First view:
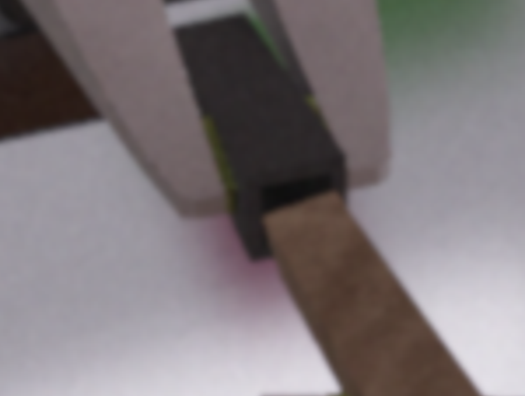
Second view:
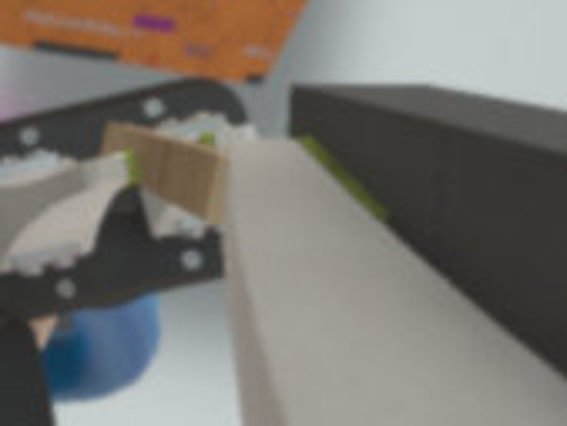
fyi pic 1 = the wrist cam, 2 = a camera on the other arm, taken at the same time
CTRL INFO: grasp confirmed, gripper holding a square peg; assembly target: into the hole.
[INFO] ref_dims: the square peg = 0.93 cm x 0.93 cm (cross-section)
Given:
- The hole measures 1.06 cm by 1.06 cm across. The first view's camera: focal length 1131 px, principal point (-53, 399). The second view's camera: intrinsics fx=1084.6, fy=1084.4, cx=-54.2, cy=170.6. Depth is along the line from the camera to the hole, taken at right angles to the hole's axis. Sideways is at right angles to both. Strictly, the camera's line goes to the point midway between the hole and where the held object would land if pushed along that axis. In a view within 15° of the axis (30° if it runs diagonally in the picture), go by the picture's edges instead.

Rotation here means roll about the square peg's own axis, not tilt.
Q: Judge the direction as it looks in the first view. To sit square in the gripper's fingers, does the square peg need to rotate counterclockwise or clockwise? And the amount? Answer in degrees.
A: clockwise, 23.3°

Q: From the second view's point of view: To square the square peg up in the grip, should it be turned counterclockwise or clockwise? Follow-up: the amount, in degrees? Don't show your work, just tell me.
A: counterclockwise, 23.3°
